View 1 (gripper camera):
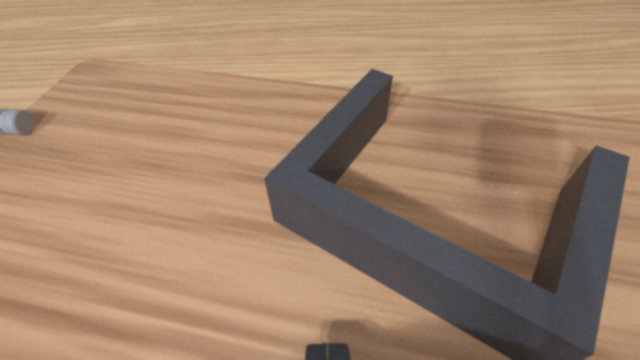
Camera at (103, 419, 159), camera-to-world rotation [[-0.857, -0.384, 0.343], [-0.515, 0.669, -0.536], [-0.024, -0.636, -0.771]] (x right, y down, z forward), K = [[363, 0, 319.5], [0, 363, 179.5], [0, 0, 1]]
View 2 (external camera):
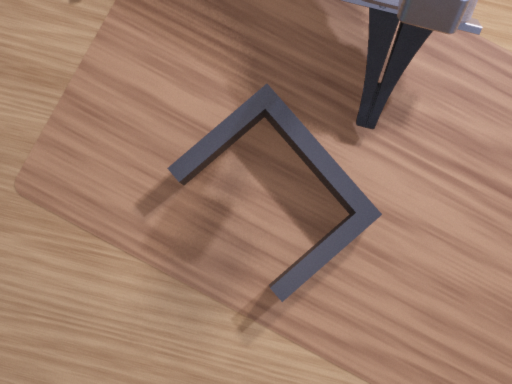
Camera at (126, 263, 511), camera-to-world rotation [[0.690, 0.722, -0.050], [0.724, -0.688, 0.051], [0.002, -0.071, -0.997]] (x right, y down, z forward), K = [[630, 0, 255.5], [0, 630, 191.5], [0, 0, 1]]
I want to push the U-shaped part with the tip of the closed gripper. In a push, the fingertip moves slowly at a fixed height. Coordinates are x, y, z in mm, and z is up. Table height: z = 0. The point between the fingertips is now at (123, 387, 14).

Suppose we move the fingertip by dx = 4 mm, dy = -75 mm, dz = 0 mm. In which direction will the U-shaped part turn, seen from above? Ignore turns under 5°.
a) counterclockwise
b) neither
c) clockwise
c

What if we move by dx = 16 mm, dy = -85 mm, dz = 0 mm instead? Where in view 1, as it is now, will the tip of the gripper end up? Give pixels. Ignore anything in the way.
(384, 180)

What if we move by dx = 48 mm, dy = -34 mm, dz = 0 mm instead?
(276, 227)

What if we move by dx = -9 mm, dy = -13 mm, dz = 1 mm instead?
(366, 328)
